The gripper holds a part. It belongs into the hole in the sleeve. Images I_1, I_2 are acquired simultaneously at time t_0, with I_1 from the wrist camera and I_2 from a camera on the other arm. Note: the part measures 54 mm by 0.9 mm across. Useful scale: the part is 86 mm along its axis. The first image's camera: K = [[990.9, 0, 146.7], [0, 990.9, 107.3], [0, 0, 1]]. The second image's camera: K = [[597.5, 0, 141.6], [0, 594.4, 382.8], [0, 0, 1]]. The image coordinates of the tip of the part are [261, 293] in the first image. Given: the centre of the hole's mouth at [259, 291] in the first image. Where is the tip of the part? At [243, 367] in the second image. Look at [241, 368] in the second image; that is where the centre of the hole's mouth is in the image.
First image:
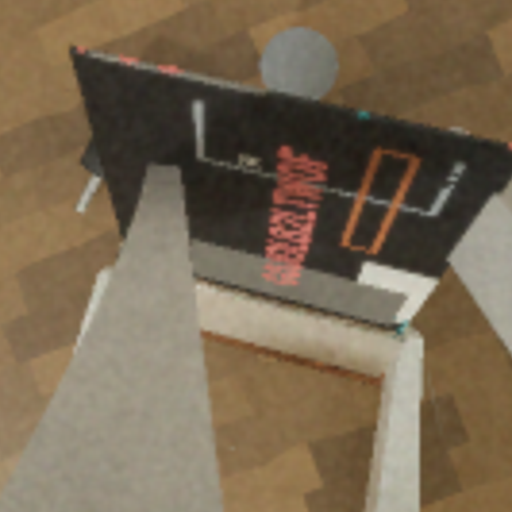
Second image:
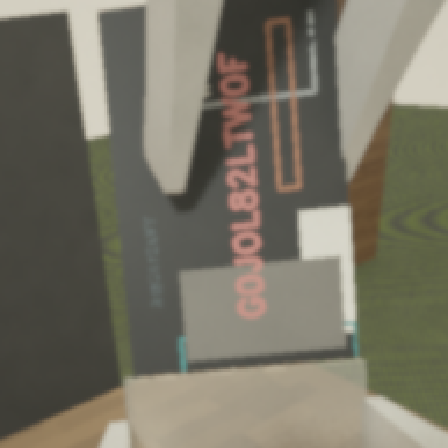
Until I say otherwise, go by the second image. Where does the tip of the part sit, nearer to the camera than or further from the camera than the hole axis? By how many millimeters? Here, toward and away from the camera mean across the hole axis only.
Nearer, 0.4 mm

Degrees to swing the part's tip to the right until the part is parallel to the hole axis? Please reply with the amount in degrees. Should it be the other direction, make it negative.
0

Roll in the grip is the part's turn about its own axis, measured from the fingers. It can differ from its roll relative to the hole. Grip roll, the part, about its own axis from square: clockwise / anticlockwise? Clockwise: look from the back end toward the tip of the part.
Clockwise
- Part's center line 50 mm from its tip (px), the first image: [274, 204]
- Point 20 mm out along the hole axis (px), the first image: [264, 261]
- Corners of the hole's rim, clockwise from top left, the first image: [126, 250], [402, 323], [400, 334], [122, 261]
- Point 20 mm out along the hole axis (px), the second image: [235, 286]
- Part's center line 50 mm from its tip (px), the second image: [227, 156]
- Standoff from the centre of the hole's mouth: 0.3 mm
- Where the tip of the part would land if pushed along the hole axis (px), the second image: [243, 368]
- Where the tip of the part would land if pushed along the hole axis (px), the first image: [261, 294]
